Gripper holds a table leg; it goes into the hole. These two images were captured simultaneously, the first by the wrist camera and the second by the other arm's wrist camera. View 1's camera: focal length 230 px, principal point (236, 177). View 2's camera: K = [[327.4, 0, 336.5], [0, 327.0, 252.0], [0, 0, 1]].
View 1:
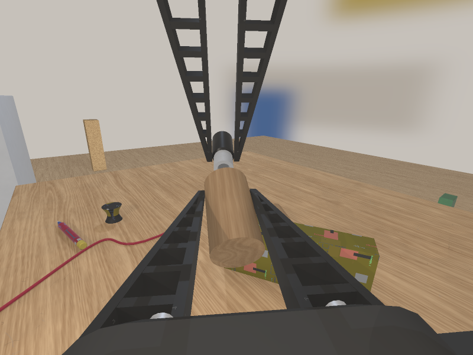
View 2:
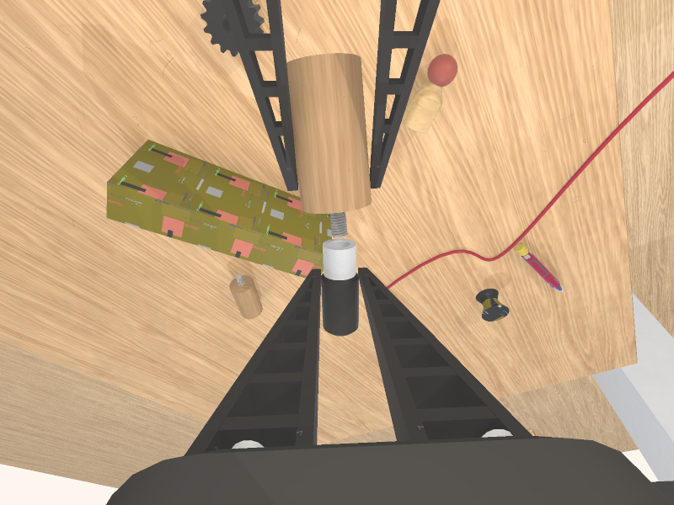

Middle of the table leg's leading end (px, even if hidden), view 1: (223, 171)
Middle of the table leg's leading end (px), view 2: (339, 235)
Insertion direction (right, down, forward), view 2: [0.02, 0.93, 0.37]
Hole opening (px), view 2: (339, 243)
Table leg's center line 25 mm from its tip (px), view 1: (227, 193)
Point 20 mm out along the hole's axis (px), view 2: (338, 203)
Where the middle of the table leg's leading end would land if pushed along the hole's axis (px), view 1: (223, 168)
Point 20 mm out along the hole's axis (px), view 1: (224, 184)
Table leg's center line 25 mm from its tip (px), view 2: (334, 182)

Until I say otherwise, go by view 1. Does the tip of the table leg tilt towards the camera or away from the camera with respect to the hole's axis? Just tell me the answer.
Towards

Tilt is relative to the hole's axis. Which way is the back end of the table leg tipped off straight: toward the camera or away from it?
The back end is tipped away from the camera.
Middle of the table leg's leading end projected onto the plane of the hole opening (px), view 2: (339, 244)
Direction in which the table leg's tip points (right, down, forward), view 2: [0.10, 0.94, 0.34]

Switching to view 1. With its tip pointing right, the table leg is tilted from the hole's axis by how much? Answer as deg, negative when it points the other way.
-5
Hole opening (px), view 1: (223, 168)

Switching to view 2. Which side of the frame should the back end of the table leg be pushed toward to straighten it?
Right
